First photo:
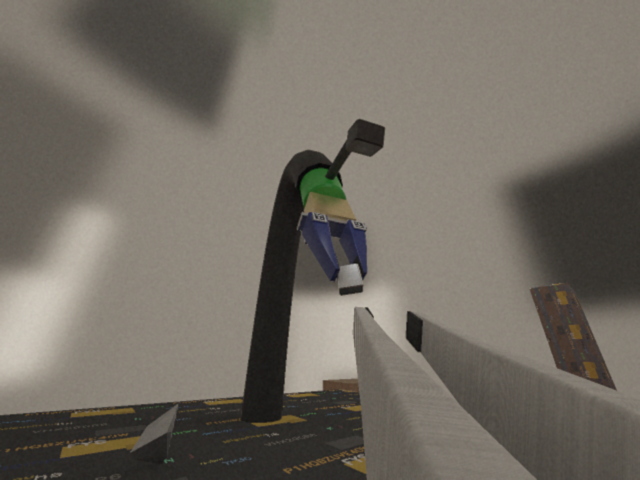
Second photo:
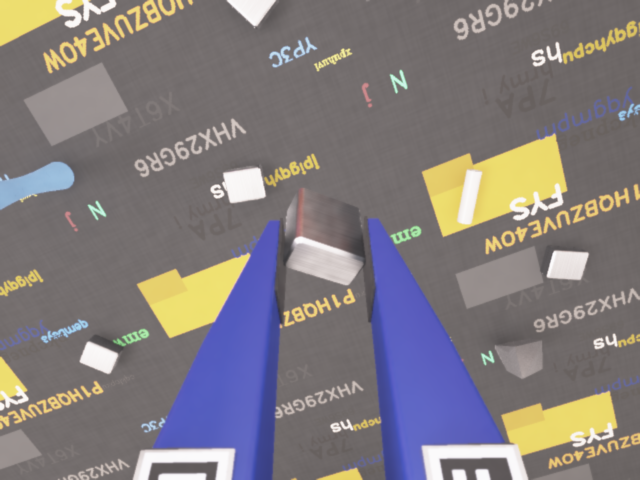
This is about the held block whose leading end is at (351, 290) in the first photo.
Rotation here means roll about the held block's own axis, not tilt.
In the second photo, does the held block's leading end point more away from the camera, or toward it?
away

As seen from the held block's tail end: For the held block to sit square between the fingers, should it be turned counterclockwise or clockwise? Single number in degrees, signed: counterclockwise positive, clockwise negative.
25.4

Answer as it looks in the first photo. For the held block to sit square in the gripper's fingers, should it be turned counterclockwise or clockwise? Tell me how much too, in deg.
clockwise, 25.4°
